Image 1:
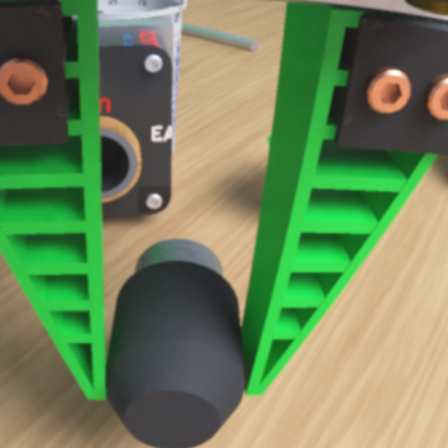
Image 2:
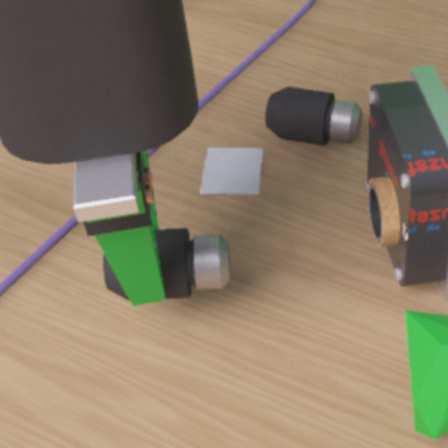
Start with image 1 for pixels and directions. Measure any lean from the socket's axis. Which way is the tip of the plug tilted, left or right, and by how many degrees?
Right, 7 degrees

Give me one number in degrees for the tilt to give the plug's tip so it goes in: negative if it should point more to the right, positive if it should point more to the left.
+7°

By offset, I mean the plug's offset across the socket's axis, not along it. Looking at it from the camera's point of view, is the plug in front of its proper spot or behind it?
front

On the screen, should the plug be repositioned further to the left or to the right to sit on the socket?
It should be repositioned further to the left.

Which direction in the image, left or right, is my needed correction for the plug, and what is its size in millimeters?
Left, 18.5 mm
